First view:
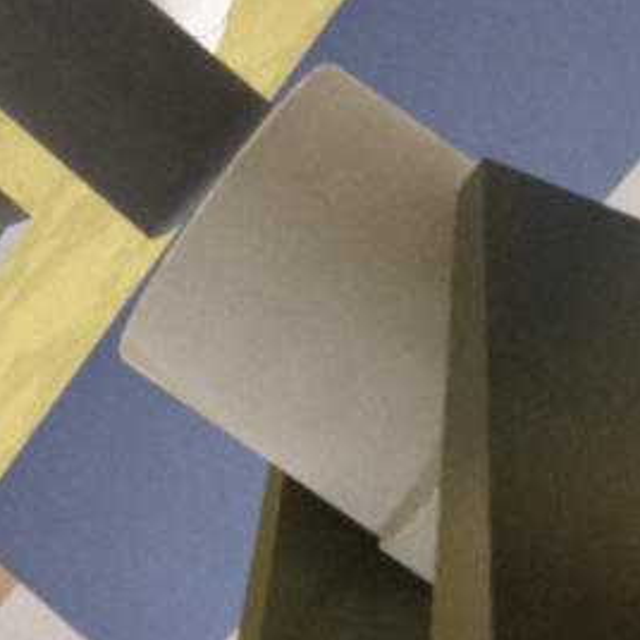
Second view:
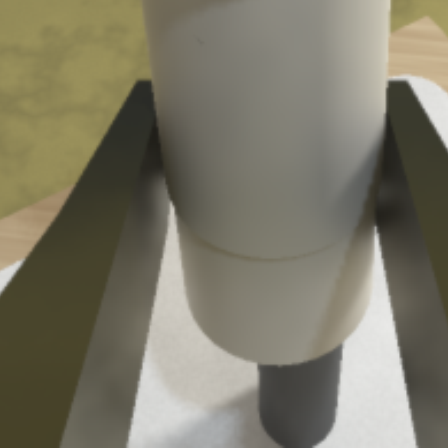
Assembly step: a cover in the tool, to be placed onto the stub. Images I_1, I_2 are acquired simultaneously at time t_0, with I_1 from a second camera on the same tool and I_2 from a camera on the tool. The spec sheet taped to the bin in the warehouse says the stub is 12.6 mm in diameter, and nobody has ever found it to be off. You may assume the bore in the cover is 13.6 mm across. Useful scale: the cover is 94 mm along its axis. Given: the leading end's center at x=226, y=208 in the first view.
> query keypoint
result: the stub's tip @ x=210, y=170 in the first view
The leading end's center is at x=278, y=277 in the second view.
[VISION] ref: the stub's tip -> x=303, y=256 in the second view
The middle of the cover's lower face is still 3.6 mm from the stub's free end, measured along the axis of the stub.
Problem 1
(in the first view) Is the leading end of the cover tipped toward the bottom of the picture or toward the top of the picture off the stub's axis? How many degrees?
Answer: down, 6.0°

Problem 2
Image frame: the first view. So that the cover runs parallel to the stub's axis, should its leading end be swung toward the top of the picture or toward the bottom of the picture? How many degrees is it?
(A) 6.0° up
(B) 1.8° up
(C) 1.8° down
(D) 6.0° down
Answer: A

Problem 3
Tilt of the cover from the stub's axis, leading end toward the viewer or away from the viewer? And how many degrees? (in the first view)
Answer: toward, 3.5°

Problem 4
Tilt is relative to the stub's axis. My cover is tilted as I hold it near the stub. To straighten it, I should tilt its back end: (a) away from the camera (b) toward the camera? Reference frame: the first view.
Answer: b

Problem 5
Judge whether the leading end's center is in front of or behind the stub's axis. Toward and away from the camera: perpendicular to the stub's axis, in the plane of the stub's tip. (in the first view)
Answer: in front

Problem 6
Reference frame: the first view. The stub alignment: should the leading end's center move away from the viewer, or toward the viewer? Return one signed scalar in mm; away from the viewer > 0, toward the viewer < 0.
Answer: 5.8
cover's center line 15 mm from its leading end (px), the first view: x=415, y=339
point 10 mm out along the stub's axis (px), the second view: x=304, y=214
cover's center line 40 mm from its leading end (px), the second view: x=268, y=37
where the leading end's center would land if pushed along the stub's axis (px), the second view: x=278, y=292
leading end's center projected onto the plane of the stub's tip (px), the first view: x=184, y=172
